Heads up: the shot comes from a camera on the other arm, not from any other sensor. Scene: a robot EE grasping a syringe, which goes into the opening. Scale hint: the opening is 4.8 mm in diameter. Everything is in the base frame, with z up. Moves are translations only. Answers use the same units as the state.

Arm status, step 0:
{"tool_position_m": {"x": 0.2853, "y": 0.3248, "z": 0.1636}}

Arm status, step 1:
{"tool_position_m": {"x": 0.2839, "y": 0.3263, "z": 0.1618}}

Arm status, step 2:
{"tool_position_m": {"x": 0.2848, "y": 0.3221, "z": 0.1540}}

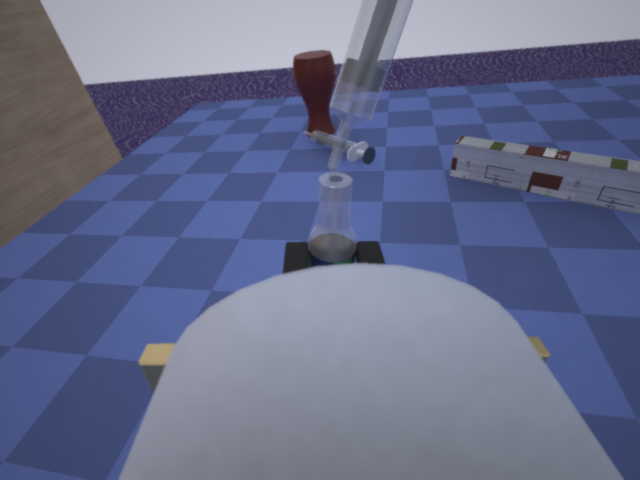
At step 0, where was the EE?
{"x": 0.2853, "y": 0.3248, "z": 0.1636}
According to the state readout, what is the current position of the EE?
{"x": 0.2848, "y": 0.3221, "z": 0.1540}
